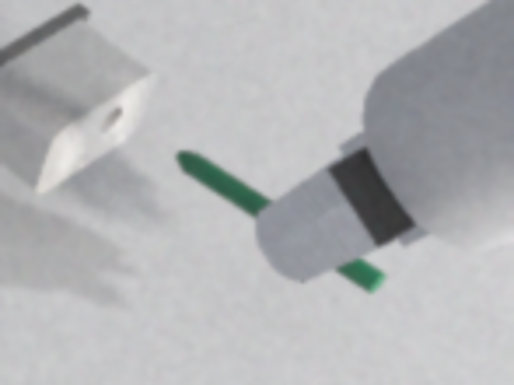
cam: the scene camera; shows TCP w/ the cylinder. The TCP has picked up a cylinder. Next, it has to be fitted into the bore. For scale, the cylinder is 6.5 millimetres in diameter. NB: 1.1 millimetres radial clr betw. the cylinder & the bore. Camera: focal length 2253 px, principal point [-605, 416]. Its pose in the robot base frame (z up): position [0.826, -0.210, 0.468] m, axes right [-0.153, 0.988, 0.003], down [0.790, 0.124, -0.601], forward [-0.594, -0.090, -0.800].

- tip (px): [178, 154]
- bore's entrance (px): [111, 120]
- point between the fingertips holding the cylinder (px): [292, 240]
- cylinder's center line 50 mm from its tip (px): [335, 256]
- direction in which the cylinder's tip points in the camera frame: [-0.63, -0.58, 0.51]
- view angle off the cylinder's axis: 70 degrees
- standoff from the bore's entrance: 20.1 mm
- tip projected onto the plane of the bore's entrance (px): [121, 111]
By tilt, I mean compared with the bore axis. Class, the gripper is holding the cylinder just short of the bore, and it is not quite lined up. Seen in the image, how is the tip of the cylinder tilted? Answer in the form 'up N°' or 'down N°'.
down 4°
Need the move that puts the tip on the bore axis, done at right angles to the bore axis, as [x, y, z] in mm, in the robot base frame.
[2.4, -2.3, -1.3]
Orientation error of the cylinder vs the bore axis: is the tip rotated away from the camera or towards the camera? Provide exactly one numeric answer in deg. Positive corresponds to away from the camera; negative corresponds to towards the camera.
1
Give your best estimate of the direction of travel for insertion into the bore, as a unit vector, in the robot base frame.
[-0.70, -0.72, 0.00]
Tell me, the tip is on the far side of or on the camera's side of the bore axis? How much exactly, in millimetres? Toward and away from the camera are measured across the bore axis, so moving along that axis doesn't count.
Hard to tell from this view: somewhere between 4.0 mm to the camera's side and 7.0 mm to the far side. I'd look again from closer, or from another side.
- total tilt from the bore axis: 4 degrees
